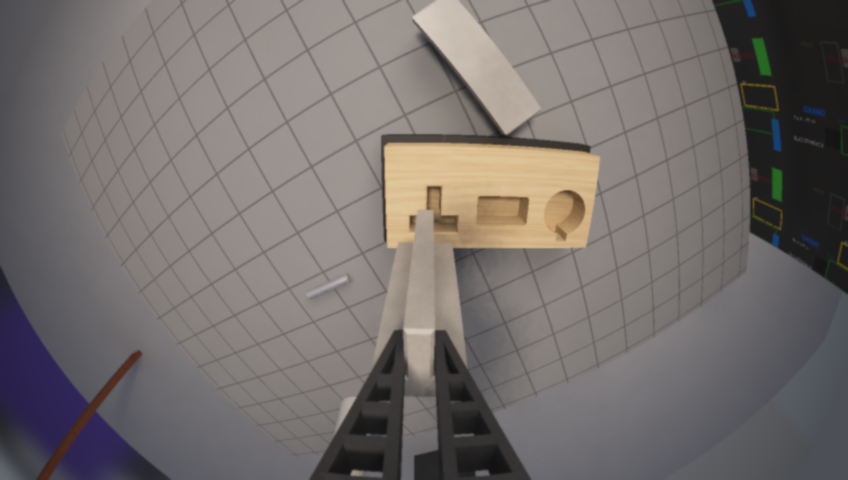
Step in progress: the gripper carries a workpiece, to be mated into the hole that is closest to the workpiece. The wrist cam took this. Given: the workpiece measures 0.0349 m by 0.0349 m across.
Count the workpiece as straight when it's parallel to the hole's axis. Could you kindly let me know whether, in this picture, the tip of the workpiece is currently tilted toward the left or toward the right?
The tip is tilted toward the right.
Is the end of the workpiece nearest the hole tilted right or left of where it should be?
right
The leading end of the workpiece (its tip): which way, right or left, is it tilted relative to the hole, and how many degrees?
Right, 2.0°
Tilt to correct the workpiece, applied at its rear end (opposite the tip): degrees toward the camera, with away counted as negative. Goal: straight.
2.4°
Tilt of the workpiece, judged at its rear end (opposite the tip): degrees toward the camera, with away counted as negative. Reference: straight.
-2.4°
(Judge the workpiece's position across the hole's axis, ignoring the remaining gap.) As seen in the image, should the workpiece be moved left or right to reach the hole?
Right
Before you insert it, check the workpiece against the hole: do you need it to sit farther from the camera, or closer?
Closer
